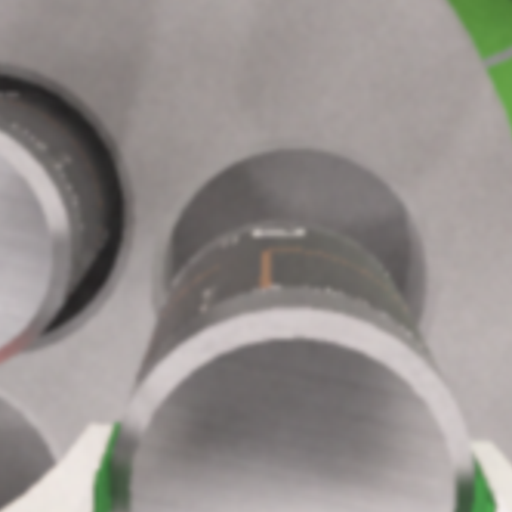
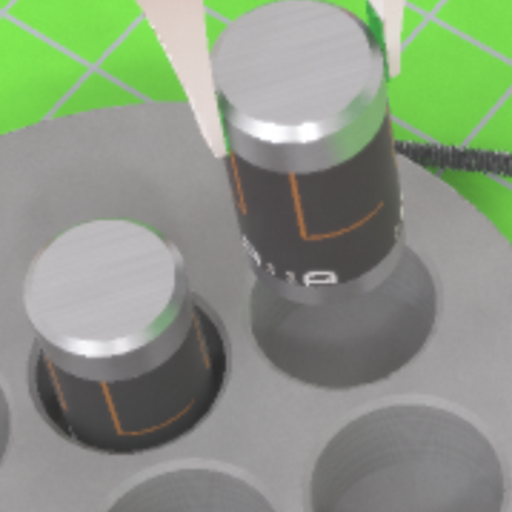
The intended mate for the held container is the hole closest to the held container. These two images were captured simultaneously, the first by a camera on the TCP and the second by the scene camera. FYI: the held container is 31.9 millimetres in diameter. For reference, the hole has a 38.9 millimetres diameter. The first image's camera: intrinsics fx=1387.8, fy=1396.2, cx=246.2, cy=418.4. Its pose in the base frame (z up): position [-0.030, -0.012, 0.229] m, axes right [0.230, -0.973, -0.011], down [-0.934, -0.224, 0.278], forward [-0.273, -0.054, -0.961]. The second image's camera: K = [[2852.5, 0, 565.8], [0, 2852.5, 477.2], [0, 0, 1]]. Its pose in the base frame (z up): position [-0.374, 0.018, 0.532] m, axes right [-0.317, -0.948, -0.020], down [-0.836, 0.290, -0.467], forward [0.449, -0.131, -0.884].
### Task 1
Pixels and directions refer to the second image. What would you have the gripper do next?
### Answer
Shift the held container 2.9 mm away from the camera. Then push it straight in.
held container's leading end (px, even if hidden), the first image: [282, 344]
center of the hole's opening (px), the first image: [294, 285]
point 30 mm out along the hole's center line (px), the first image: [300, 330]
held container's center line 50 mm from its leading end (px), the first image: [290, 465]
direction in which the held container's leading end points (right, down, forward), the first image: [0.01, -0.27, 0.96]
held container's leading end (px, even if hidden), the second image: [325, 241]
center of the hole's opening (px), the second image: [342, 301]
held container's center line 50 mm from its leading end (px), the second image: [298, 91]
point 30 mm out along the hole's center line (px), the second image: [328, 222]
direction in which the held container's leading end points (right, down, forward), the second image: [0.02, 0.47, 0.88]
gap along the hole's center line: 27.8 mm
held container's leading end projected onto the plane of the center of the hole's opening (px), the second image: [338, 314]
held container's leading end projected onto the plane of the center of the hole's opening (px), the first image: [280, 301]
